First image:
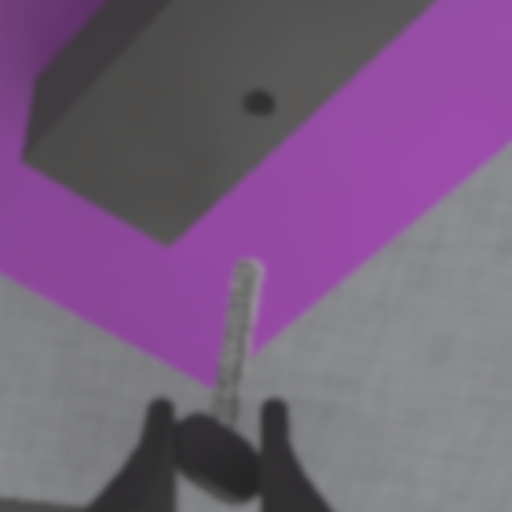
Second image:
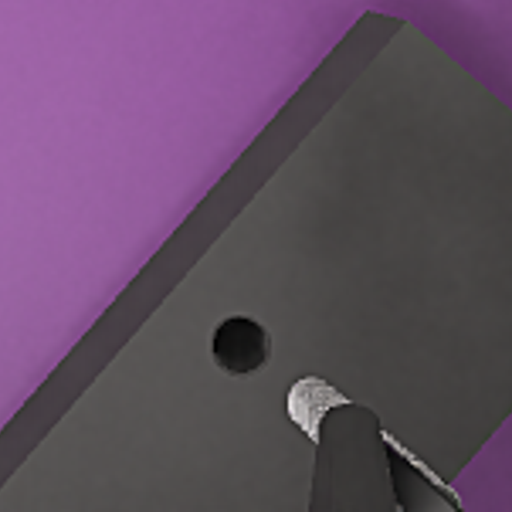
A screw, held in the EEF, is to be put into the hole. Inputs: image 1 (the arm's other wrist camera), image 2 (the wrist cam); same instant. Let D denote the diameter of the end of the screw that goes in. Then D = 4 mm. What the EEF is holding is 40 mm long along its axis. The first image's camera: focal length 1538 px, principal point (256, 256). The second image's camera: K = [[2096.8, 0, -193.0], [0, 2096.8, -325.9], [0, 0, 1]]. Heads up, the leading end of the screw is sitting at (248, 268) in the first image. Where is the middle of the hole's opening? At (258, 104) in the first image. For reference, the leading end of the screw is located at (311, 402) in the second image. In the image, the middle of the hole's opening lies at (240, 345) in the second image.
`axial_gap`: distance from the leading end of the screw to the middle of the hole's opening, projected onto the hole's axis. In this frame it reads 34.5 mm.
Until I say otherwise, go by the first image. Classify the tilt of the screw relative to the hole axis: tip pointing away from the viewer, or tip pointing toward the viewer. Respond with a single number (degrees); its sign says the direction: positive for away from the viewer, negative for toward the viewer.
0
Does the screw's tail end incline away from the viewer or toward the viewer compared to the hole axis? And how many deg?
0°
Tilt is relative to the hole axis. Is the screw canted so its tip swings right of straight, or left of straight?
Right
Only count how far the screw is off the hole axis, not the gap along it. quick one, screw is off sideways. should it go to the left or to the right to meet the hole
to the right
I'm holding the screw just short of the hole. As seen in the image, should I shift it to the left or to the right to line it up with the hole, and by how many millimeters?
To the right, 1 mm
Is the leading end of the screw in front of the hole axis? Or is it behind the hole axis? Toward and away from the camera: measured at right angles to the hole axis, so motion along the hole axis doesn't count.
Behind
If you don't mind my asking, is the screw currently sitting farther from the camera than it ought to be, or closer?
farther
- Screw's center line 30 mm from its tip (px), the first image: (222, 429)
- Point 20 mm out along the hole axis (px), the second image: (268, 393)
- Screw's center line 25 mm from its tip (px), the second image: (408, 489)
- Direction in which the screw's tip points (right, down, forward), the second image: [-0.02, 0.11, 0.99]
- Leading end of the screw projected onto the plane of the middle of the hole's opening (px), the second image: (256, 319)
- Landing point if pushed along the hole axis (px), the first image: (249, 117)
